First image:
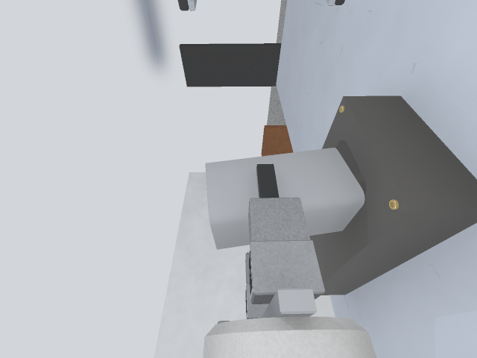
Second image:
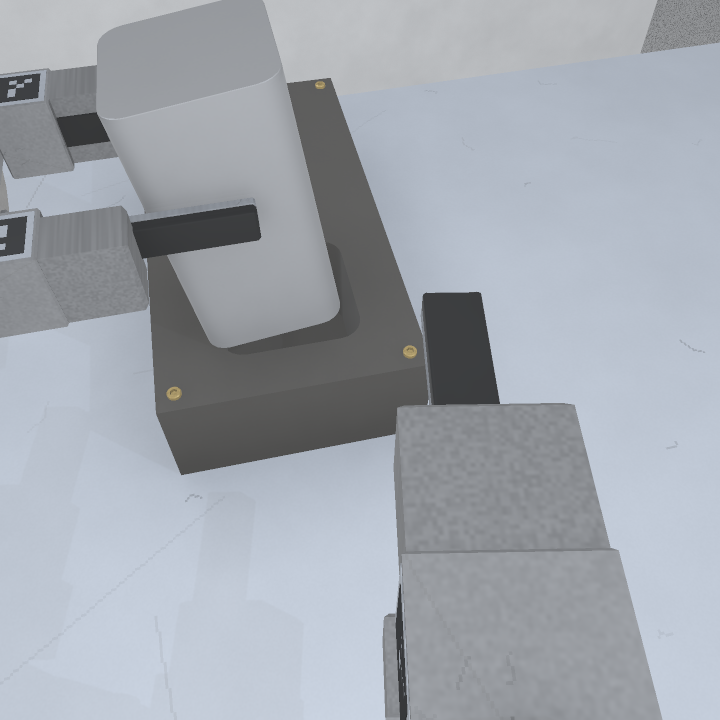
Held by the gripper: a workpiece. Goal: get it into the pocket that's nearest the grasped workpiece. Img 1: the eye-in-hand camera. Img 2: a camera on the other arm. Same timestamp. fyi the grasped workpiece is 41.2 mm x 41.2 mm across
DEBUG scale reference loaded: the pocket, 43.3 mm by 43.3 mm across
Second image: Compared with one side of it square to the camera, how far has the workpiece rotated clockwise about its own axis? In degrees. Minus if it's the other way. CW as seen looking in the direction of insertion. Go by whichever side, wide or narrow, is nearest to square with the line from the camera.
6

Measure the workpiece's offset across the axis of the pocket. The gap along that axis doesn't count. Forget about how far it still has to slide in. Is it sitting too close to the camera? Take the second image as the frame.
No

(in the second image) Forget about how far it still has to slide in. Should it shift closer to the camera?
Yes

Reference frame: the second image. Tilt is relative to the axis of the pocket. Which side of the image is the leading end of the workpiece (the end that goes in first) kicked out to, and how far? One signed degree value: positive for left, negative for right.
-8°
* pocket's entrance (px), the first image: (340, 182)
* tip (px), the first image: (336, 189)
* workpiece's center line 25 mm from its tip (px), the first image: (298, 195)
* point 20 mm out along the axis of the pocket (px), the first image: (309, 183)
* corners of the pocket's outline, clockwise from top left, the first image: (342, 133), (369, 190), (338, 229), (321, 178)
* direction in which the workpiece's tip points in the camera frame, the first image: [0.99, -0.13, 0.07]
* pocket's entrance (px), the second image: (283, 294)
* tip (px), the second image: (267, 287)
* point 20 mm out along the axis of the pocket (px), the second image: (277, 248)
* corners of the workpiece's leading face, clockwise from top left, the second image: (198, 259), (319, 228), (344, 317), (209, 353)
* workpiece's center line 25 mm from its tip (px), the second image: (246, 228)
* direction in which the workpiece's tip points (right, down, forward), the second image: [0.14, 0.60, 0.79]
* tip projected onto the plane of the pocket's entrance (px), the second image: (268, 293)
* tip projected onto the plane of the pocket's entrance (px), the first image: (341, 189)

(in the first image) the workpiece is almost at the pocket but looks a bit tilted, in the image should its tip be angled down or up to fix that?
its tip should be angled down.

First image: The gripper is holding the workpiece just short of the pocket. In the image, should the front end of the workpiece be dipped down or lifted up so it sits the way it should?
down
